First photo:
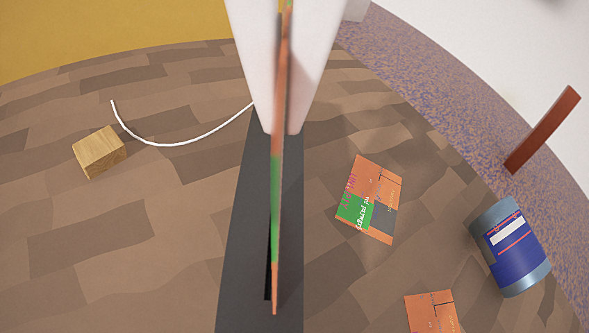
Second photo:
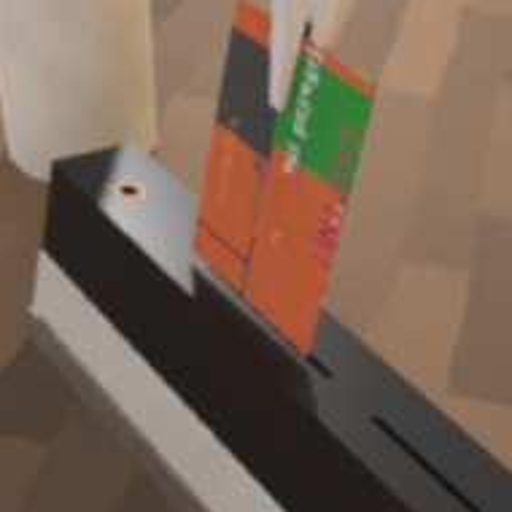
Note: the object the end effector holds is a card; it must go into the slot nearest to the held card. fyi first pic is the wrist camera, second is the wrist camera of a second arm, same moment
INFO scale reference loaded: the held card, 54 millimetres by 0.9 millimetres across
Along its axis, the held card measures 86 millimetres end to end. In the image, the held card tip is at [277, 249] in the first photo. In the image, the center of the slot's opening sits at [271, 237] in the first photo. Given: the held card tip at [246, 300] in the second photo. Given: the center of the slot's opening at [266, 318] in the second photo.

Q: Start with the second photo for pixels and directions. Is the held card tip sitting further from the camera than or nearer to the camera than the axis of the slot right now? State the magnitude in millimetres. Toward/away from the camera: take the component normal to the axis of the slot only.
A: further, 2.6 mm

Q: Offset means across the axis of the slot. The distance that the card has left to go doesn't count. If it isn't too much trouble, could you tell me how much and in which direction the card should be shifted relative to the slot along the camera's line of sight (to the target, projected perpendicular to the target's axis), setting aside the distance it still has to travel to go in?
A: 2.6 mm toward the camera

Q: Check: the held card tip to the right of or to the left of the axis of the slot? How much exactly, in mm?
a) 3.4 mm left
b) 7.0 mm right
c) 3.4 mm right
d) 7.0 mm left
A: d

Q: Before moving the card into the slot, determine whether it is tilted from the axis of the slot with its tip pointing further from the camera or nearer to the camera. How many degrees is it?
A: further, 1°

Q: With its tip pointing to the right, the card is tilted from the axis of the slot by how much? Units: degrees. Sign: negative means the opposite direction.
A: 0

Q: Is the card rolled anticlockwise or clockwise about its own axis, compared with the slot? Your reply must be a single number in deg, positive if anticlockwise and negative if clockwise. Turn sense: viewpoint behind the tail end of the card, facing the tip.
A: 1

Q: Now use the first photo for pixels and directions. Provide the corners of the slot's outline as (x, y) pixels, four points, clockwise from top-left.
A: [272, 186], [278, 186], [270, 300], [263, 300]

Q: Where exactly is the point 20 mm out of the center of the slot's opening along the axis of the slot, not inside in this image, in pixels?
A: [270, 213]

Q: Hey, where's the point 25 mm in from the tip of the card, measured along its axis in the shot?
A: [277, 218]

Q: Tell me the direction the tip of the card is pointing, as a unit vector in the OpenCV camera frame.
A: [-0.06, 0.67, 0.74]

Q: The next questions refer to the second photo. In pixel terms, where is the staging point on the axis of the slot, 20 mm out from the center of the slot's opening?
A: [279, 263]

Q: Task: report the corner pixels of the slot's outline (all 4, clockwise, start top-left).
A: [206, 266], [213, 264], [333, 375], [326, 378]

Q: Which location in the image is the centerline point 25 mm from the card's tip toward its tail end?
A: [261, 230]

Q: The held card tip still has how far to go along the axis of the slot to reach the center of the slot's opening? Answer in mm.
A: 2.7 mm

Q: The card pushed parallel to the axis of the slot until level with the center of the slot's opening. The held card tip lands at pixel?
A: [245, 307]

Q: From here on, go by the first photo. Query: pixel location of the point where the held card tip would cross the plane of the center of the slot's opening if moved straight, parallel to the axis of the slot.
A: [277, 252]

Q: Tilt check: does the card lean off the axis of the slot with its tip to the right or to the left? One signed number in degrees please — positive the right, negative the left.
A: -1
